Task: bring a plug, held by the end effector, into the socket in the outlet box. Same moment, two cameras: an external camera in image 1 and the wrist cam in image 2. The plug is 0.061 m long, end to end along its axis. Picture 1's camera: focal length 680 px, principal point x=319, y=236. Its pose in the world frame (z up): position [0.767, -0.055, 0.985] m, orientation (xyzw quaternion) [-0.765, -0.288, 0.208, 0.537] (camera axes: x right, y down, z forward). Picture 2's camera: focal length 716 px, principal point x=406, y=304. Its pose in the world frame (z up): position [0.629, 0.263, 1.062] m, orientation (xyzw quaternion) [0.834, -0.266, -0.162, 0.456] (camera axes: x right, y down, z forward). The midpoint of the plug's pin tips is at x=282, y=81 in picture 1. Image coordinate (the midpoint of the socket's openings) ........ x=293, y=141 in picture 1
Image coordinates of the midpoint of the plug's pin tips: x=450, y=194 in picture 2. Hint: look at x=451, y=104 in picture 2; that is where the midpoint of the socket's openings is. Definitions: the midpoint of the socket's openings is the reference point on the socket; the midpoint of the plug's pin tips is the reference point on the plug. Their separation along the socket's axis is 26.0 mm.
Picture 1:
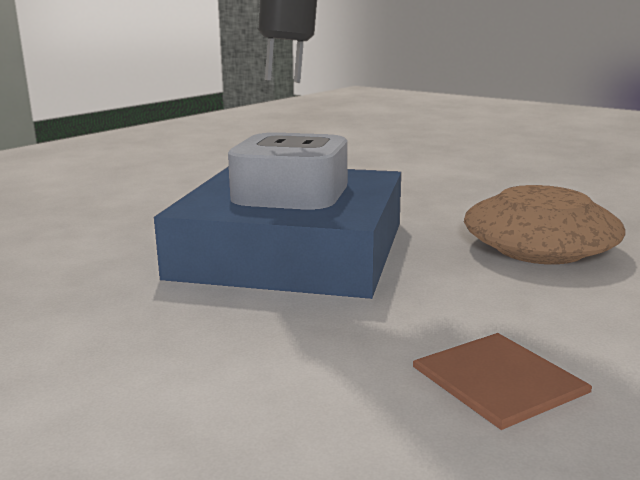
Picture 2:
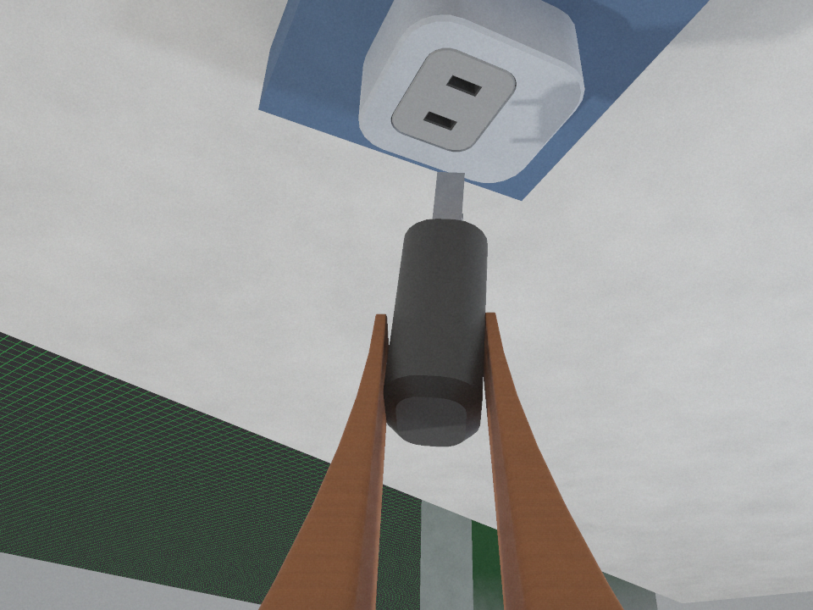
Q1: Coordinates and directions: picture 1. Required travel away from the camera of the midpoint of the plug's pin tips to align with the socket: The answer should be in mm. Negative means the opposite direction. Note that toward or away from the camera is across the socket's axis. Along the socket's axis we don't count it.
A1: 0.5
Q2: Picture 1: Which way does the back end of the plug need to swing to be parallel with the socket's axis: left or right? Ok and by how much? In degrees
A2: 6° left
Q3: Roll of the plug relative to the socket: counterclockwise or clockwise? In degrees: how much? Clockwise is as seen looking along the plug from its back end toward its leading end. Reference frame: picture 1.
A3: 27° counterclockwise
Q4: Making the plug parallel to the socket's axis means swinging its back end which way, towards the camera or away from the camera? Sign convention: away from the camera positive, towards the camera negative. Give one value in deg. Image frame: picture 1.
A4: -5
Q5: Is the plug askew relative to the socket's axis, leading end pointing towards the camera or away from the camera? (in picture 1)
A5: Towards
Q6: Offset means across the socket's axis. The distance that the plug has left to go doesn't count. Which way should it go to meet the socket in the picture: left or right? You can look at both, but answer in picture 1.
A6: Right
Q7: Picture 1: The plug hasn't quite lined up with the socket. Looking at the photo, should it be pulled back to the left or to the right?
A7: It should be pulled back to the right.
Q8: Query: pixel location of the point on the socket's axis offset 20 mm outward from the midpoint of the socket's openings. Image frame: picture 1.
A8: x=292, y=95
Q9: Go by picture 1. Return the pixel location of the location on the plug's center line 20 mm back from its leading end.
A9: x=286, y=33
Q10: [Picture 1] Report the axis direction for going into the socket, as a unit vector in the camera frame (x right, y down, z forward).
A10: [0.01, 0.94, 0.34]
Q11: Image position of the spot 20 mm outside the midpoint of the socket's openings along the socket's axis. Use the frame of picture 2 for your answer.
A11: x=452, y=163
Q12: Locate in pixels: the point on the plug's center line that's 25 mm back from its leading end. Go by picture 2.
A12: x=443, y=273
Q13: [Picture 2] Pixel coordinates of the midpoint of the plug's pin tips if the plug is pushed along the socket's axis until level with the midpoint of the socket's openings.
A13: x=450, y=116
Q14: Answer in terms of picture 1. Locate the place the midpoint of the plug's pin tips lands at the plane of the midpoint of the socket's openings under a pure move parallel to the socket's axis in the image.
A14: x=284, y=141
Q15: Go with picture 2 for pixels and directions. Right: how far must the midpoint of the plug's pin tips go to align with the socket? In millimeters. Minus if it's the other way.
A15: 0.5
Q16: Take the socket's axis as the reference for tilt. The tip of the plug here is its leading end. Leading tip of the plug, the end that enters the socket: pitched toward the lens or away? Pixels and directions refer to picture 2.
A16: Away
